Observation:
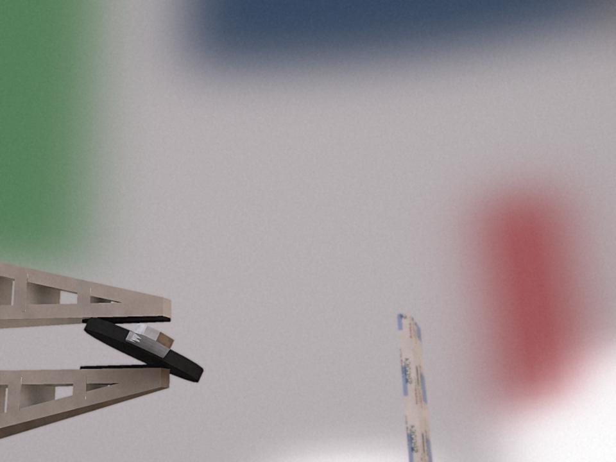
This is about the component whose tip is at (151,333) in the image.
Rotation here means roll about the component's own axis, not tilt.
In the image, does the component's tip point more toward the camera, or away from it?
Toward
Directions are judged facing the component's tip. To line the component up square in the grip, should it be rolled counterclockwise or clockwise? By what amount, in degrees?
Counterclockwise, 24.2°
